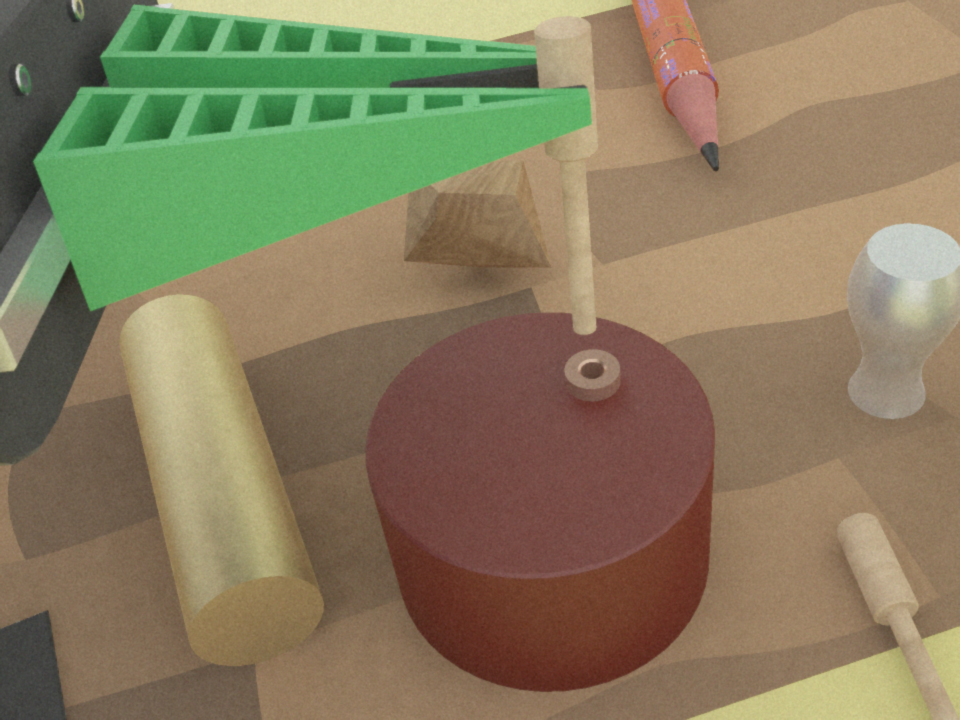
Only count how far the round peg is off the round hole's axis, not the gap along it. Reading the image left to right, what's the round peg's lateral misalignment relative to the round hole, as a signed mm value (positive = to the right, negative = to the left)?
-1.0 mm
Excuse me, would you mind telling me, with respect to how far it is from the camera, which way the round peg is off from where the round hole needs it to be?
Too near the camera
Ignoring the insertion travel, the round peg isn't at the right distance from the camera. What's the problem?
It's too close to the camera.
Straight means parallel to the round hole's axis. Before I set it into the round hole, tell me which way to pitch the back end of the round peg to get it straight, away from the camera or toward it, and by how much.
Toward the camera by 9°
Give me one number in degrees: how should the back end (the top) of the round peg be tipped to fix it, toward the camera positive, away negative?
+9°
